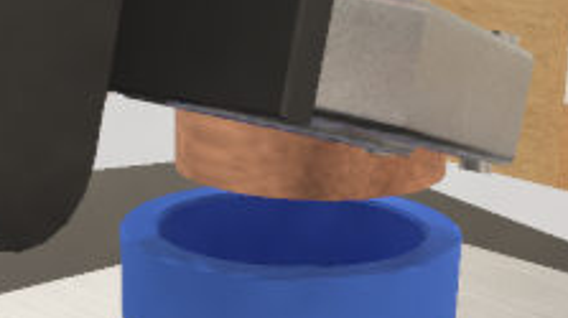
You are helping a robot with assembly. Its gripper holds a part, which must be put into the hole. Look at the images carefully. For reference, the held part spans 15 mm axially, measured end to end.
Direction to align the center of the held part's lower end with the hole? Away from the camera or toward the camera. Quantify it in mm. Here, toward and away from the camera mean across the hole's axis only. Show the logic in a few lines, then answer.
Leading end at x=310, y=165, hole at x=291, y=224
Gap along the axis ≈ 11.1 mm
Pushed straight in, it lands at x=307, y=227
Its miss has a component of 2.6 px toward the camera
Scale that way ≈ 1.6 px/mm
Offset = 2.6 / 1.6 = 1.6 mm
Answer: Away, 1.6 mm
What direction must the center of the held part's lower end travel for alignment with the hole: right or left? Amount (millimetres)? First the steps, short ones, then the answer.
Leading end at x=310, y=165, hole at x=291, y=224
Gap along the axis ≈ 11.1 mm
Pushed straight in, it lands at x=307, y=227
Its miss has a component of 16.6 px right
Scale that way ≈ 5.76 px/mm
Offset = 16.6 / 5.76 = 2.9 mm
Answer: Left, 2.9 mm
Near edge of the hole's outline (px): x=288, y=265
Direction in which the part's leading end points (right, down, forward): [-0.03, 0.94, 0.34]
